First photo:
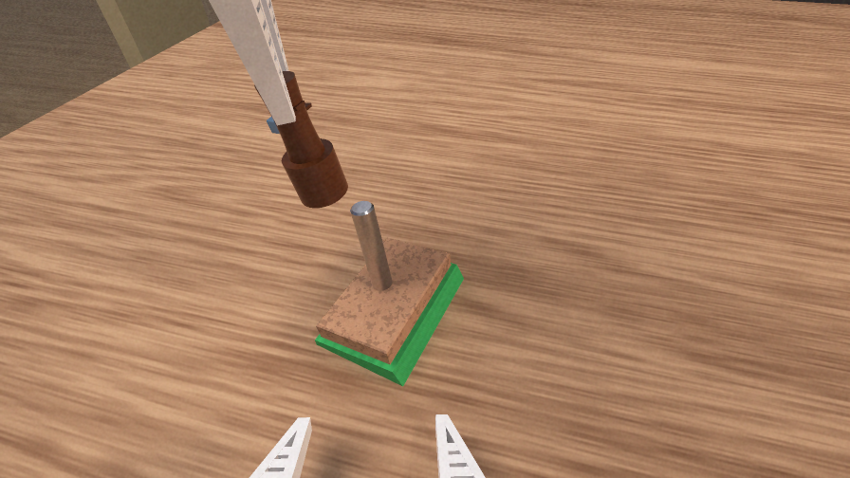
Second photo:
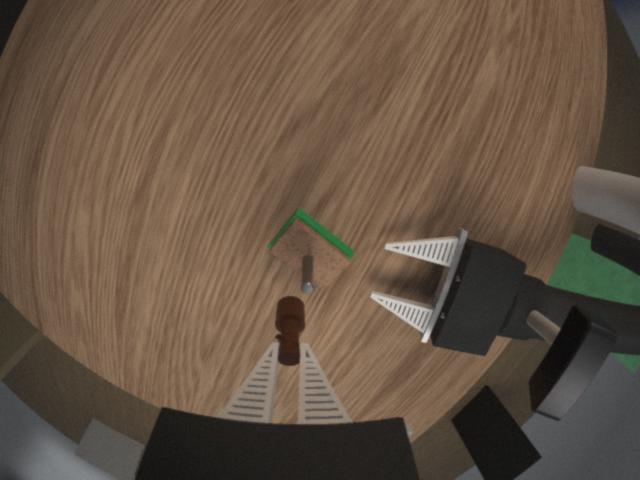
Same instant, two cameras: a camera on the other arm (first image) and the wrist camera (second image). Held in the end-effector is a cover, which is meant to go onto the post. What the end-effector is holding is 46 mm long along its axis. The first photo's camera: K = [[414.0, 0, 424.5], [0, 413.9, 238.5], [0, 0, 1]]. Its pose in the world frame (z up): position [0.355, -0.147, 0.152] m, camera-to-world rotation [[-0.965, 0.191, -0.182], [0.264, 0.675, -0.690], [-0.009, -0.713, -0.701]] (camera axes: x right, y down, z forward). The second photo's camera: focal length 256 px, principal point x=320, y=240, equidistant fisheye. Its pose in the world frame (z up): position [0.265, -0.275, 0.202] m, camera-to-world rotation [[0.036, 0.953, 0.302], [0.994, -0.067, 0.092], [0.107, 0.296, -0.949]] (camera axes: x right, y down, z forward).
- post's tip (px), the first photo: x=361, y=206
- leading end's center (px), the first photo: x=324, y=192
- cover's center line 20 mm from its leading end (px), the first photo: x=305, y=149
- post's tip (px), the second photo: x=307, y=288
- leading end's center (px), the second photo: x=290, y=306
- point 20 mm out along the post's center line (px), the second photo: x=306, y=306
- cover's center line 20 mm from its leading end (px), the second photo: x=290, y=327
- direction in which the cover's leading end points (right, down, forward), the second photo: [-0.07, -0.45, 0.89]
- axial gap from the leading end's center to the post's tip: 2.5 mm
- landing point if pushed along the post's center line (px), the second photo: x=290, y=304
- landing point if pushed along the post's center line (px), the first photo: x=326, y=197
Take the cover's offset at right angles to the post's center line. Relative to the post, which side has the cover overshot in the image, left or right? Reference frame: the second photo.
Left
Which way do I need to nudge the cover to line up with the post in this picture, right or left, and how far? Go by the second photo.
Right, 10.4 mm
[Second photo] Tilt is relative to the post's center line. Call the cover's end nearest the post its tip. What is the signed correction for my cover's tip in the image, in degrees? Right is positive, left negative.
3°
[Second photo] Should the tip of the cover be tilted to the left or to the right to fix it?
The tip should be tilted to the right.
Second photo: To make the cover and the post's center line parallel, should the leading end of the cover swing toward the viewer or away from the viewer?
away
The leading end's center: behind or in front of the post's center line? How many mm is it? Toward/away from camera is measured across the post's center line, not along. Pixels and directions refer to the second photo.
14.0 mm behind
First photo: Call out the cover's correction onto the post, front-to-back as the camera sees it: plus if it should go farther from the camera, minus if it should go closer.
-12.8 mm
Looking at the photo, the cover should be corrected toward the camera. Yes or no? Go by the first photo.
Yes
